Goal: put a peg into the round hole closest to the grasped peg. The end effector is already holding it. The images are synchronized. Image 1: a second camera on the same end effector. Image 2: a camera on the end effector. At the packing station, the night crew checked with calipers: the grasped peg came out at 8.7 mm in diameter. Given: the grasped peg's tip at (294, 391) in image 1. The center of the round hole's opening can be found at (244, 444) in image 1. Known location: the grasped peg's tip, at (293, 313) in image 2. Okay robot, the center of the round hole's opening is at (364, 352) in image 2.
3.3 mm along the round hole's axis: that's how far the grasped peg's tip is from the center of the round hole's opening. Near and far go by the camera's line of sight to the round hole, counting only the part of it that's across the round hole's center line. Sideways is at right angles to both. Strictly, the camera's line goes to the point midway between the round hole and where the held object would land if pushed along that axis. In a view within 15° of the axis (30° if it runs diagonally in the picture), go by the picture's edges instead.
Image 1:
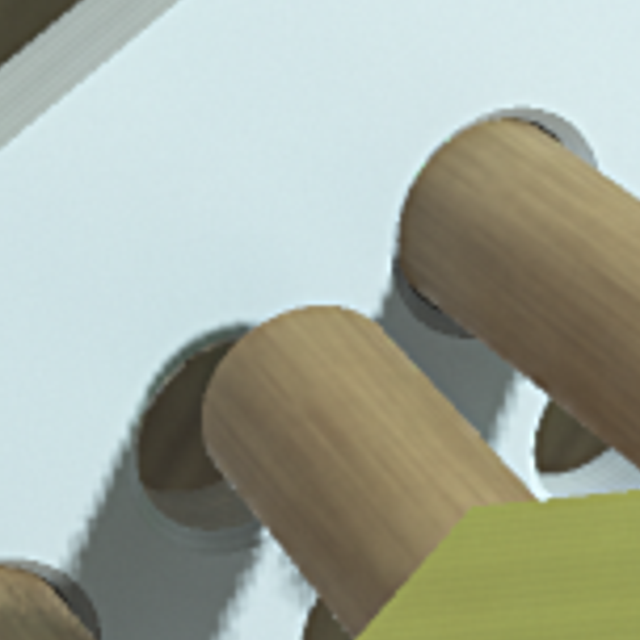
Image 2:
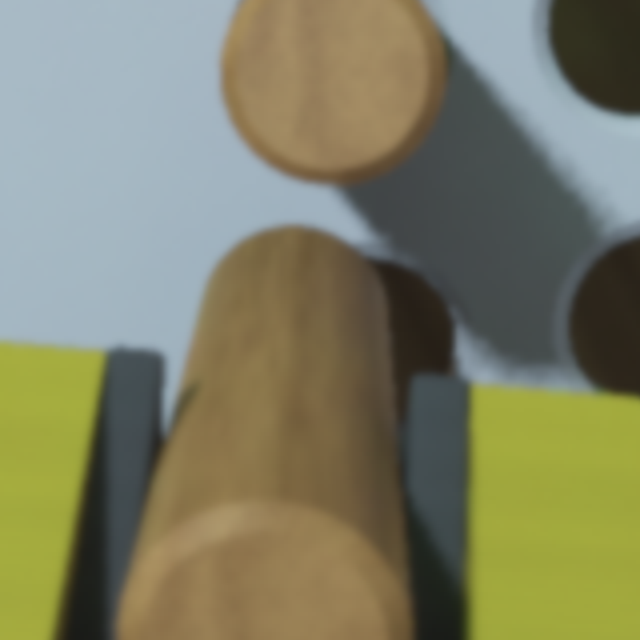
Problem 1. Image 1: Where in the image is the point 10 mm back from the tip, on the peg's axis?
(404, 521)
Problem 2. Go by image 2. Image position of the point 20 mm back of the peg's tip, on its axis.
(283, 428)
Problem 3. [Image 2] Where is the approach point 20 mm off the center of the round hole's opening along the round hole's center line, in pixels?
(363, 432)
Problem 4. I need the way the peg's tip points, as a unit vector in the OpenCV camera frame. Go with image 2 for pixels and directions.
[0.02, -0.26, 0.96]
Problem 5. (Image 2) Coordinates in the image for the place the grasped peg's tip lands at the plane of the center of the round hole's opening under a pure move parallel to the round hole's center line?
(295, 303)
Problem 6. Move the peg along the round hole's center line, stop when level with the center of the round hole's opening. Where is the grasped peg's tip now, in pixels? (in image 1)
(256, 357)
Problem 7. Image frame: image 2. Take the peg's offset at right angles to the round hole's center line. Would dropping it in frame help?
Yes
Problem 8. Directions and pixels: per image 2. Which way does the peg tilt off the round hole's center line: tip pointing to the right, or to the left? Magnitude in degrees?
Left, 1°
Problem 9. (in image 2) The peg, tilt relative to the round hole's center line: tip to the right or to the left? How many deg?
Left, 1°
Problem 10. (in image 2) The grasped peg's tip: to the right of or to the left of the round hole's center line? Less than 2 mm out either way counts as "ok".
Left
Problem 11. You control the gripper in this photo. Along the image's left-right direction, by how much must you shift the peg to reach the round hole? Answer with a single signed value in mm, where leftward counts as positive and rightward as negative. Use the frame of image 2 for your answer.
-3 mm
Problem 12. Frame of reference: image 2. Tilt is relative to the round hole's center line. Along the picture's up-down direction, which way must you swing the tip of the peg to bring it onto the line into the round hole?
Downward
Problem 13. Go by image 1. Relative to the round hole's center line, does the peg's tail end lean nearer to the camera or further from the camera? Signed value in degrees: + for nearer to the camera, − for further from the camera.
0
